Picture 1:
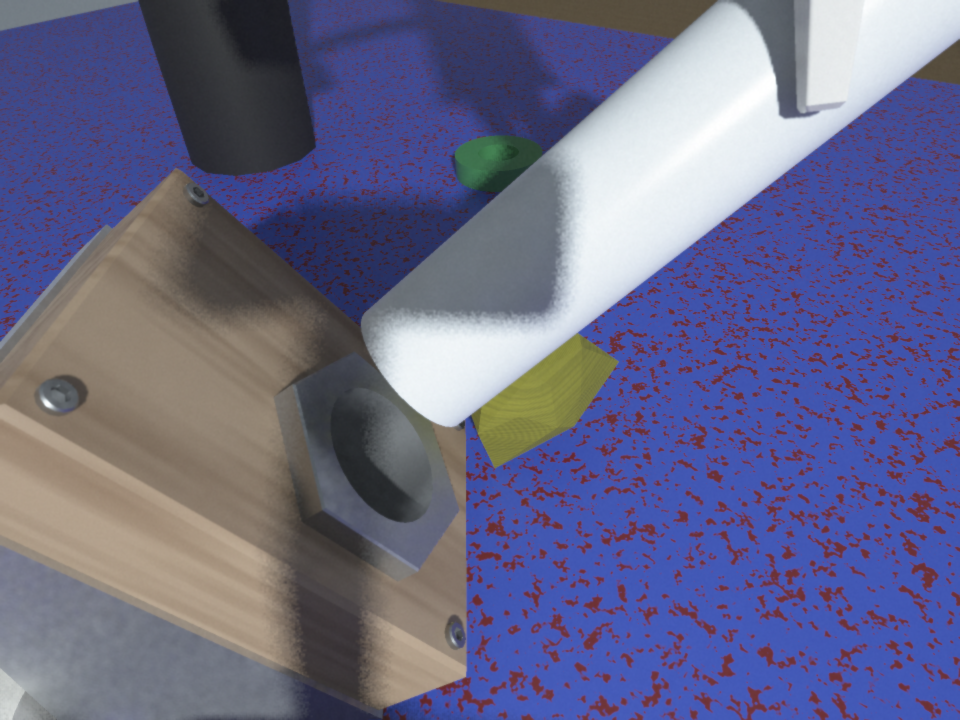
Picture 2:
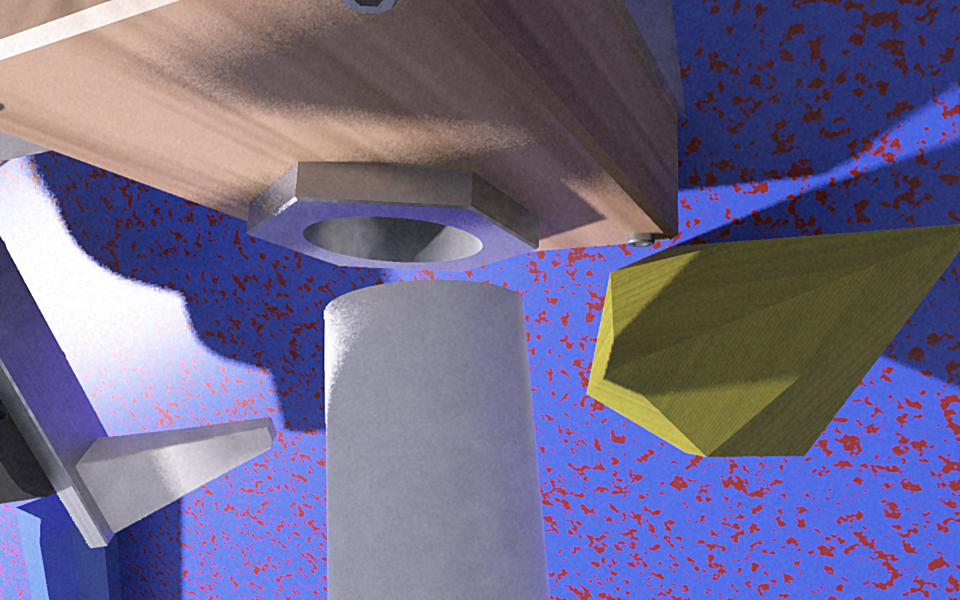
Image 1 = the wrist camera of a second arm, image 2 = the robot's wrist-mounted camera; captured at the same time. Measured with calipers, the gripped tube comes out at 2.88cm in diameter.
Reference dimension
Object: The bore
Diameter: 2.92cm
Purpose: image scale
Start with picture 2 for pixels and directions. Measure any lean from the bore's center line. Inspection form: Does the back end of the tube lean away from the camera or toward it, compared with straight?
The back end leans 6.9° toward the camera.
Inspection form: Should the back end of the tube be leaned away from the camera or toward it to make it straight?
The back end should be leaned 6.9° away from the camera.
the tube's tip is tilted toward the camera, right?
no
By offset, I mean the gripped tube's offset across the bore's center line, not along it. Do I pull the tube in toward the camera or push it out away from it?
Push it out away from the camera, 11.5 mm.
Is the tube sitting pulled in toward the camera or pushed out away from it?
Pulled in toward the camera, 11.5 mm.
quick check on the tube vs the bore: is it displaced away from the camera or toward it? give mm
toward the camera, 11.5 mm
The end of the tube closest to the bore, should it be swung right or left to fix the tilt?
It should be swung right.
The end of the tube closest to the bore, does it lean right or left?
It leans left.
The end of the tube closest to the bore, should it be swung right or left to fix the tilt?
It should be swung right.
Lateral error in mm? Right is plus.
5.5 mm
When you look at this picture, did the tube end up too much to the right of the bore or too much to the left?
right
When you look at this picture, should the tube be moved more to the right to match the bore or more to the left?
left
